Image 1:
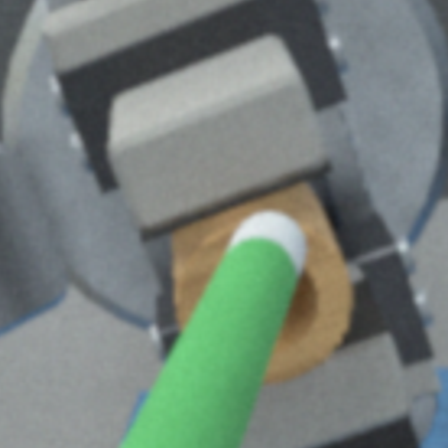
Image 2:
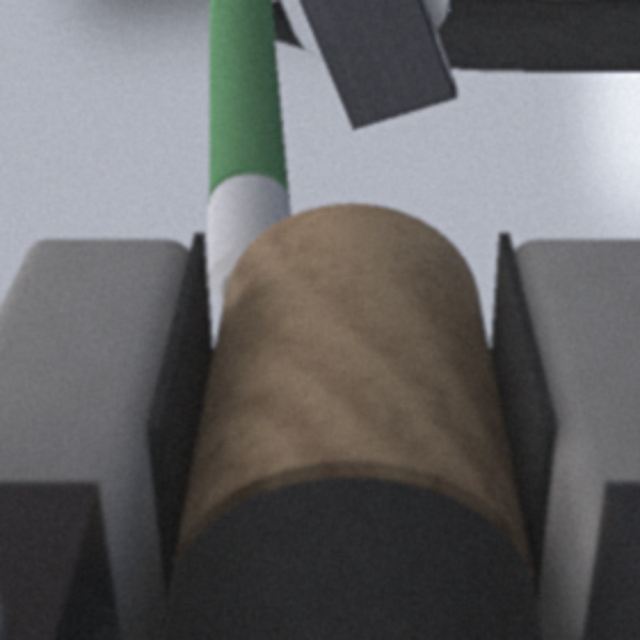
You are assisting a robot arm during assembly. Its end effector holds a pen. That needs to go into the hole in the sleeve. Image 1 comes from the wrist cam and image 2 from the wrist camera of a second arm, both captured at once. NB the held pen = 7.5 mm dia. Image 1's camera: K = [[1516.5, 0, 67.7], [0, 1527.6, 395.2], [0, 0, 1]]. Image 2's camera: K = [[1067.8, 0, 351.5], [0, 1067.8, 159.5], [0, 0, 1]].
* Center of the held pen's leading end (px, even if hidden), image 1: (270, 246)
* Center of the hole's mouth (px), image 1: (264, 304)
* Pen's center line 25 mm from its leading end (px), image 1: (241, 313)
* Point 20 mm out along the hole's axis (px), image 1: (279, 368)
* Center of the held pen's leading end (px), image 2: (253, 289)
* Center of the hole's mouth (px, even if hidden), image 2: (351, 311)
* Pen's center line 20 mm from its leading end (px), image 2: (247, 148)
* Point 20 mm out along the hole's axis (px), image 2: (351, 183)
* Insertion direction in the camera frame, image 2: [0.00, 0.46, -0.89]
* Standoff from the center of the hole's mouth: 7.3 mm
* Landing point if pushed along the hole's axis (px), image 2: (245, 343)
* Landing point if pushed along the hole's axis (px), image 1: (265, 227)
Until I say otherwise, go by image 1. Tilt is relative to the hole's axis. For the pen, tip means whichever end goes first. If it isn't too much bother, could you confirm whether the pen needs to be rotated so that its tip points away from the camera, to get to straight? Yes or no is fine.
No
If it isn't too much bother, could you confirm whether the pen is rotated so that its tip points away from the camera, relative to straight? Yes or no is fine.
Yes
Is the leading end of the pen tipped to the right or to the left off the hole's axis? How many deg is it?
9 degrees right
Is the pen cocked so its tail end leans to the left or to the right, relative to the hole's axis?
Left
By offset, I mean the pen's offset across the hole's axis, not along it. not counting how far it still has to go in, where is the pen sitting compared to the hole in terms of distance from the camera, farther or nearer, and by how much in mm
nearer, 8.5 mm
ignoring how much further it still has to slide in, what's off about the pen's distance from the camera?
it's too close
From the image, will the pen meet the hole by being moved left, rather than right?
Yes
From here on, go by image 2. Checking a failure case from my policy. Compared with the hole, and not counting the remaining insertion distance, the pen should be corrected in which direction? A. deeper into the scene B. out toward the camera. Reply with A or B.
B
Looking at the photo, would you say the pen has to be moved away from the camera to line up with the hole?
No
